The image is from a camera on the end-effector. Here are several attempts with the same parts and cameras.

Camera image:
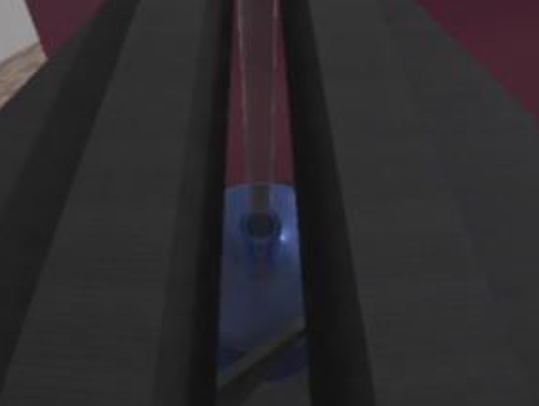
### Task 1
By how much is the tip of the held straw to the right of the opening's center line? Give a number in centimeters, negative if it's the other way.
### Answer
0.00
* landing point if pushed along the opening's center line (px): (260, 225)
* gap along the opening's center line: 1.84 cm

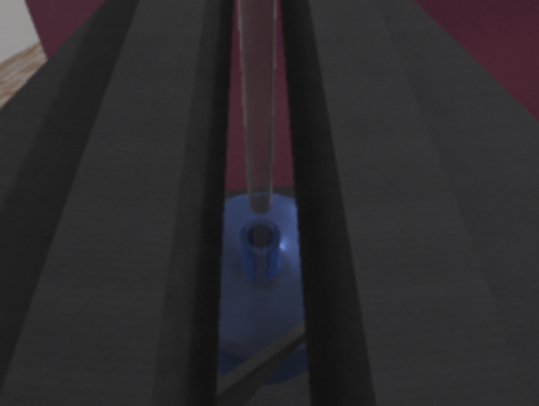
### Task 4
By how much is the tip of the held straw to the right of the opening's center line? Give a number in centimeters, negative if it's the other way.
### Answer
0.00
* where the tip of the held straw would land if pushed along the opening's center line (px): (260, 236)
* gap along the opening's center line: 2.84 cm

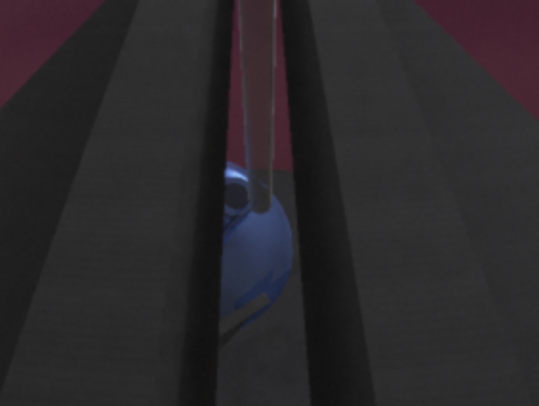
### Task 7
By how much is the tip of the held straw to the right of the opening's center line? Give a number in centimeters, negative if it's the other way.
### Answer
0.52
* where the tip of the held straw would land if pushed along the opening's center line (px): (253, 210)
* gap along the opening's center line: 0.63 cm

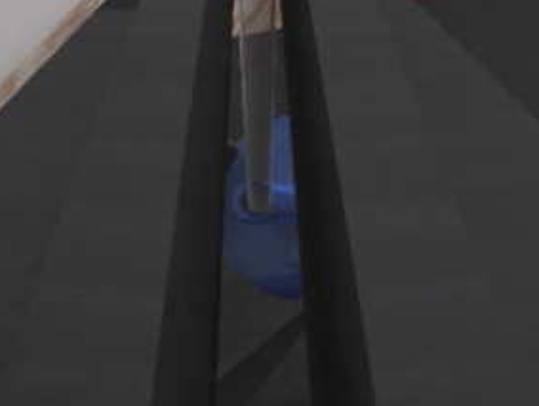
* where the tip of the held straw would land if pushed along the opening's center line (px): (263, 203)
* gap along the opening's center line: 0.25 cm

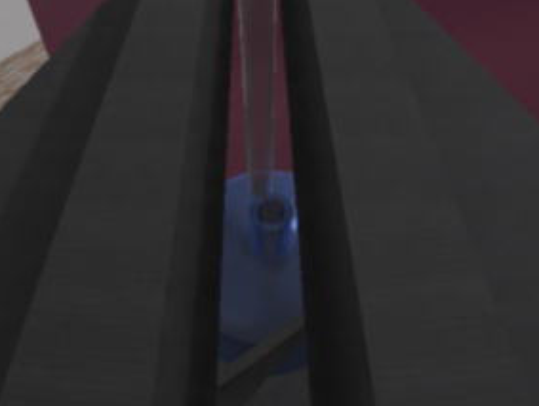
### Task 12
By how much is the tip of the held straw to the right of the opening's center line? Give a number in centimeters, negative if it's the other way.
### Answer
-0.29
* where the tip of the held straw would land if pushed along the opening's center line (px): (260, 201)
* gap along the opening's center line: 1.08 cm
